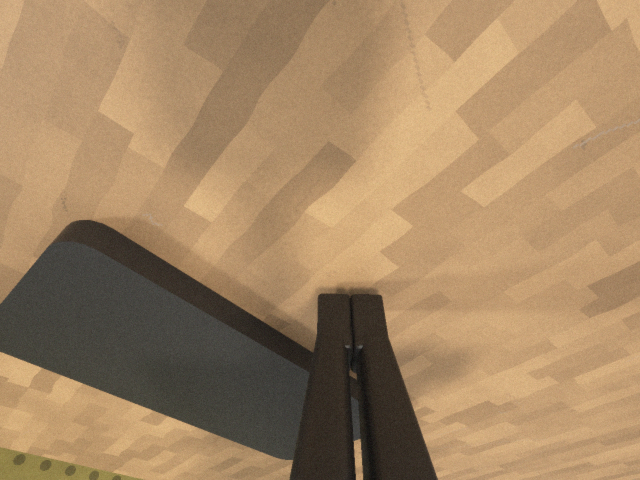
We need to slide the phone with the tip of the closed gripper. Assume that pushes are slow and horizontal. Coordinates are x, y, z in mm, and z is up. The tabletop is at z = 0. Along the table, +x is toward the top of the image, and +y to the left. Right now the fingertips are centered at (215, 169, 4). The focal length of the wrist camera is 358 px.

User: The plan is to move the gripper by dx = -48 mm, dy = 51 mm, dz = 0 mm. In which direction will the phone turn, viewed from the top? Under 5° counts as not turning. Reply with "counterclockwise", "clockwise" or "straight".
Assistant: straight

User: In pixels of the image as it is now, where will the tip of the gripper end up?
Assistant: (222, 378)
